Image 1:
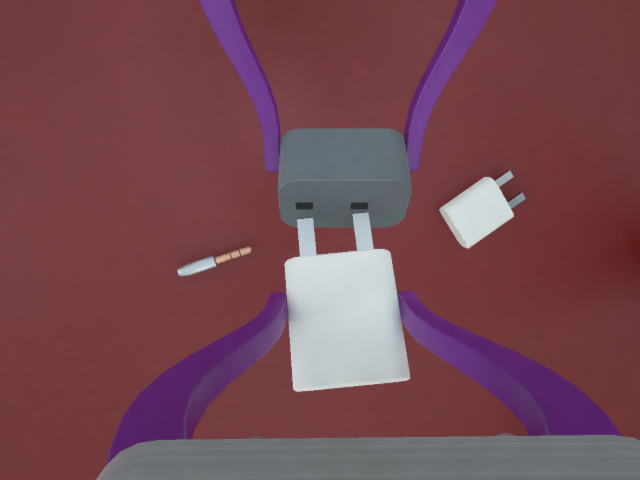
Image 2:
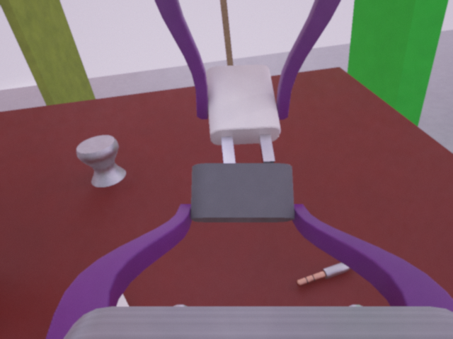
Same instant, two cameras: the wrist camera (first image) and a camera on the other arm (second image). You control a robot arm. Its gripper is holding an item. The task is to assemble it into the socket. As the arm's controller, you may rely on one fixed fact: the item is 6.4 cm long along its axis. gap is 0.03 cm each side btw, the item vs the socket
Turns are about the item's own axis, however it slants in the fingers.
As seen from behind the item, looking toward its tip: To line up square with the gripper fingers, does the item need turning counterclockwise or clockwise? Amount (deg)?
2° clockwise
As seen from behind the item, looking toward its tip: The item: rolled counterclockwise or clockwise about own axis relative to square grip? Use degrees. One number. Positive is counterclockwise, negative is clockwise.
2
